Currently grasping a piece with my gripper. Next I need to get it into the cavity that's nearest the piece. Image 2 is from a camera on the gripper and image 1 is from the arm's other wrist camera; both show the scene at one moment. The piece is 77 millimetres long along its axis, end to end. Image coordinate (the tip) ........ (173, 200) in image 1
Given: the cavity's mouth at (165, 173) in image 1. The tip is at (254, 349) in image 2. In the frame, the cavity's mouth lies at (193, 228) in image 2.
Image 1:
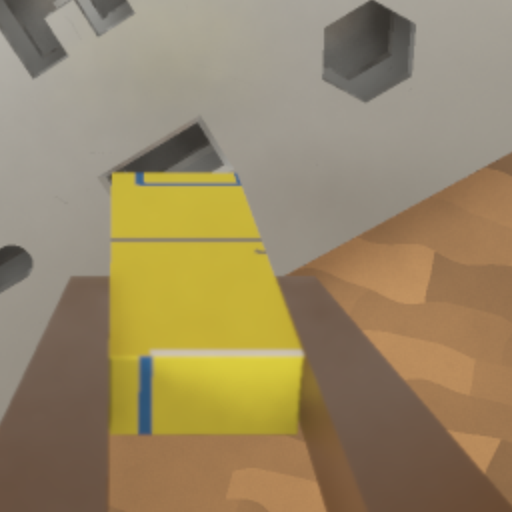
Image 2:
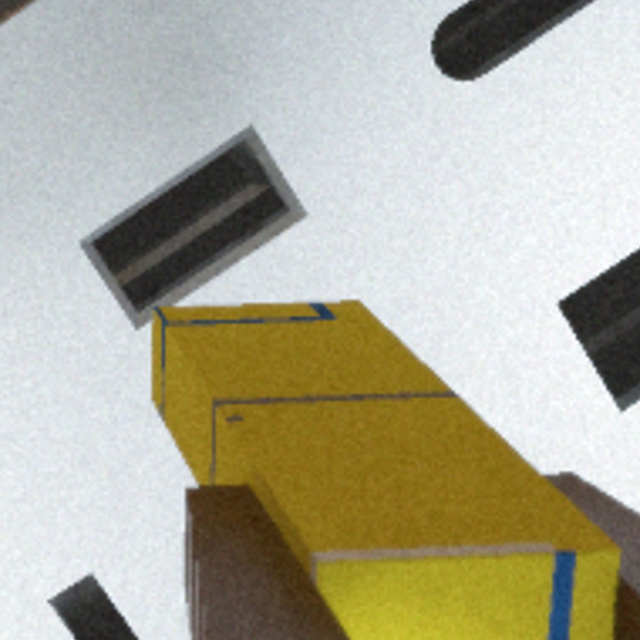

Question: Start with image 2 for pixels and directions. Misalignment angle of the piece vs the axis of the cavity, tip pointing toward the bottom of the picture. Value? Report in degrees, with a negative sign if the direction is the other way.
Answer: -1
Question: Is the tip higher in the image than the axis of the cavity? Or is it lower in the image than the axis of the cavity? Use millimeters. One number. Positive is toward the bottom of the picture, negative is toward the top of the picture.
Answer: 7
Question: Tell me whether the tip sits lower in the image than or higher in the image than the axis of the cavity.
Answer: Lower
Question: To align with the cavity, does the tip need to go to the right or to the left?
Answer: Right
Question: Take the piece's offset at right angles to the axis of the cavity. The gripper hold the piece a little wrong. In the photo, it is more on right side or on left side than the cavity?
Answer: Left side
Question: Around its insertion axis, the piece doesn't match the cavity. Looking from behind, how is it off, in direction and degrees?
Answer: Clockwise by 33°
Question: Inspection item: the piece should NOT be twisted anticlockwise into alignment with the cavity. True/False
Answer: False
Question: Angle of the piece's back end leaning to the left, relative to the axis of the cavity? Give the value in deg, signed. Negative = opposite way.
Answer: 2
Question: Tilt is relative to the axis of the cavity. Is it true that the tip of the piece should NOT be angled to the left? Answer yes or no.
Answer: no
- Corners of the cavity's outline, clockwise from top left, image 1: (105, 179), (197, 123), (224, 167), (133, 220)
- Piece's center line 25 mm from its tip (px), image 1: (181, 247)
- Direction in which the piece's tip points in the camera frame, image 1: [0.00, -0.41, 0.91]
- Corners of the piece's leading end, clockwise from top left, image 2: (152, 306), (358, 299), (353, 392), (150, 399)
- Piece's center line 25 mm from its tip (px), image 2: (306, 417)
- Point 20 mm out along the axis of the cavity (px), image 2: (229, 260)
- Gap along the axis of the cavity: 37 mm
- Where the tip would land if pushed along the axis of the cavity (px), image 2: (184, 279)
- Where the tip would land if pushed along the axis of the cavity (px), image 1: (170, 144)
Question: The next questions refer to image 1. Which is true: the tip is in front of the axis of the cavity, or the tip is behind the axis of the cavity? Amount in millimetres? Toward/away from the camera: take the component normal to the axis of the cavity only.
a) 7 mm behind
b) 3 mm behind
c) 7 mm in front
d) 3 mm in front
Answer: c
